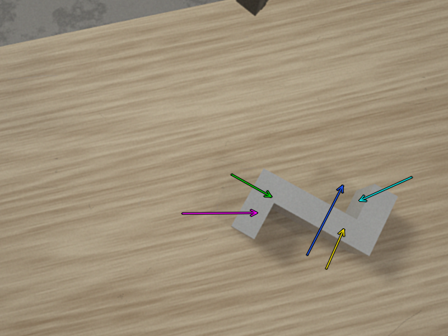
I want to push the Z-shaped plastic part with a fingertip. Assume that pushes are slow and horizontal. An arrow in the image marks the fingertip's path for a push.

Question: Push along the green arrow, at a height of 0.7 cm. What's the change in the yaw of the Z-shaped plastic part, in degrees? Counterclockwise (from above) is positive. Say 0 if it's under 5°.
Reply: 0
